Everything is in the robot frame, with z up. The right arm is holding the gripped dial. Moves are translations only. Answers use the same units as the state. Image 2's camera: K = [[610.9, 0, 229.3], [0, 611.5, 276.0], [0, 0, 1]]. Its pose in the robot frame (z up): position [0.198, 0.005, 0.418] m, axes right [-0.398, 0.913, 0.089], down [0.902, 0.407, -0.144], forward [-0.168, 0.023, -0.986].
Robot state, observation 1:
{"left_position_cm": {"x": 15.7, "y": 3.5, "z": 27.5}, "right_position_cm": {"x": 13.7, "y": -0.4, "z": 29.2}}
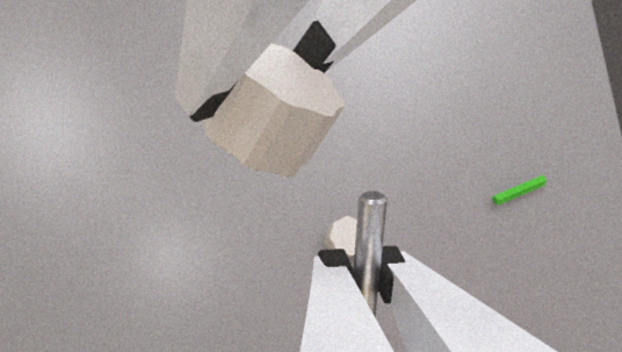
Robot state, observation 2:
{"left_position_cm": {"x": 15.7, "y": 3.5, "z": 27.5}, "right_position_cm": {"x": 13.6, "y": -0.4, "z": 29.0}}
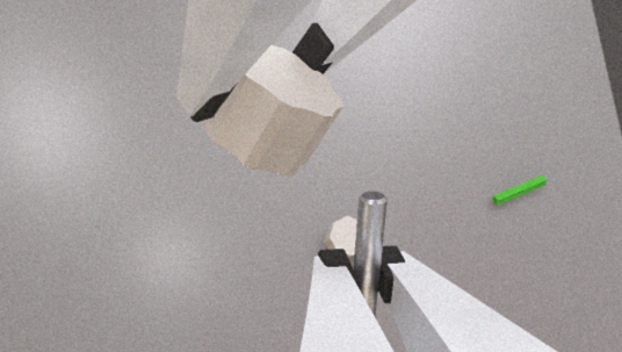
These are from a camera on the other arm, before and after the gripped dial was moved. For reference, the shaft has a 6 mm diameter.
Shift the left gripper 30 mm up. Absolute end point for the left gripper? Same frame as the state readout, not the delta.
{"x": 15.7, "y": 3.5, "z": 30.5}
